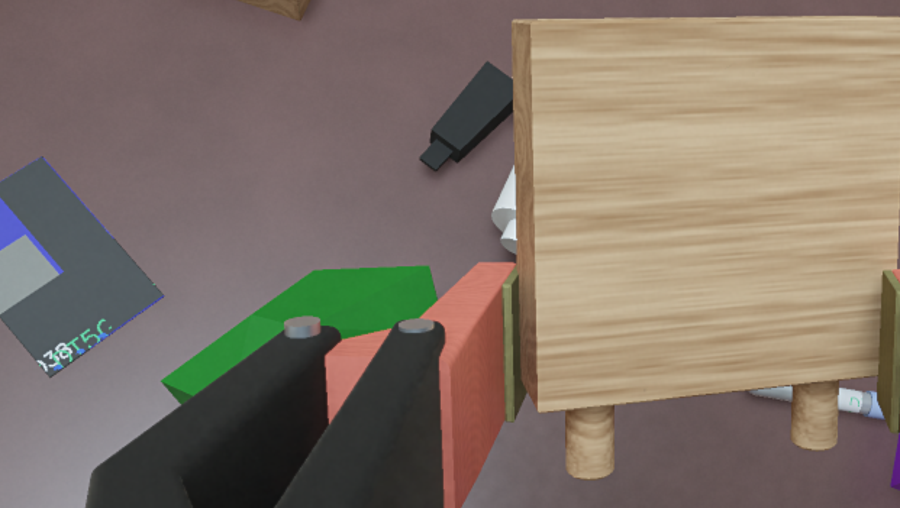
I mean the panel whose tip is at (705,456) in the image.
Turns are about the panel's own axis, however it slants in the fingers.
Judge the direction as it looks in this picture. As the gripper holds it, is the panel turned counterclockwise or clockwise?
counterclockwise

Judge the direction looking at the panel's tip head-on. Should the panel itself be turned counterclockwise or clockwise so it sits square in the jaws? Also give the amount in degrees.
counterclockwise, 20 degrees

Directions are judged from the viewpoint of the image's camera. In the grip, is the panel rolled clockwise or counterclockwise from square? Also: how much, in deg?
counterclockwise, 20 degrees
